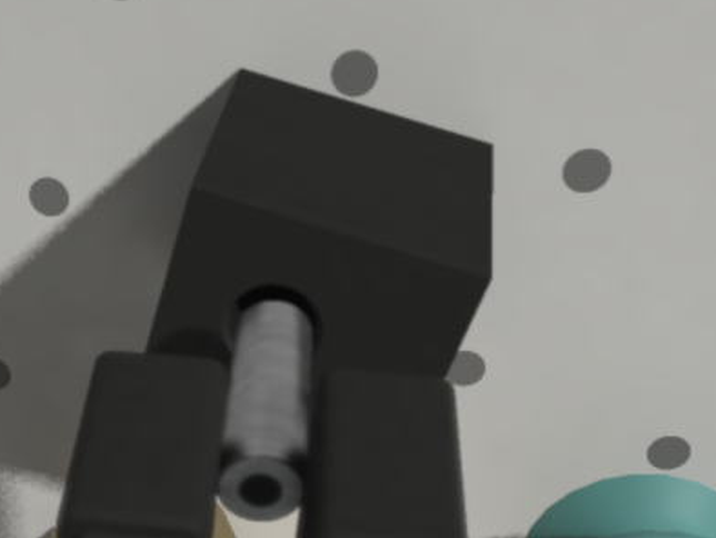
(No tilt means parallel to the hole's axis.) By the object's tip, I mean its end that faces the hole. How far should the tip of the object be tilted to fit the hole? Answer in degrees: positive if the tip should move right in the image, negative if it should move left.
+6°
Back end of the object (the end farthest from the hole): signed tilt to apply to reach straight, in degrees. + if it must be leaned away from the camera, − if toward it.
-3°
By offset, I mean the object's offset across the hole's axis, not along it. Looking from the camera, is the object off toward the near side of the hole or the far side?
Near side
